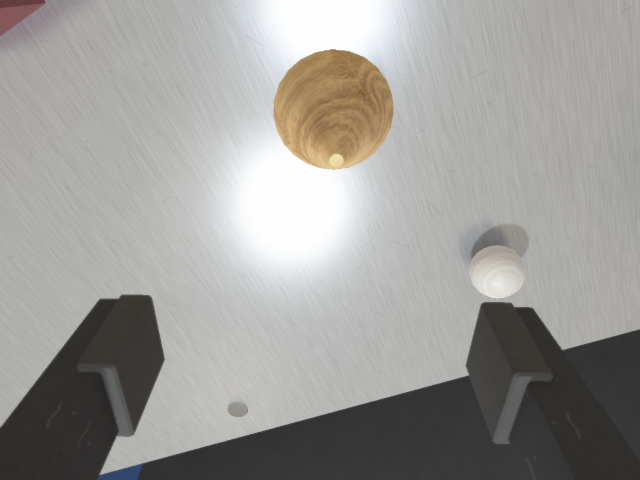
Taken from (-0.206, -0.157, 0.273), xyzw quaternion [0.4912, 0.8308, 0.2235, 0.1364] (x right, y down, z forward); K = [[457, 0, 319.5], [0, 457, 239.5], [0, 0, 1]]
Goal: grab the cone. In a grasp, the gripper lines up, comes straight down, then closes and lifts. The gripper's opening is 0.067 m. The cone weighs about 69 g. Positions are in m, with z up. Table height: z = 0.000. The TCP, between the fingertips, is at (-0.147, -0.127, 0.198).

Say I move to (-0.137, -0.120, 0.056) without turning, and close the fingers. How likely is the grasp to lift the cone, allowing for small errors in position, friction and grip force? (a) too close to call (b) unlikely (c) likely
c
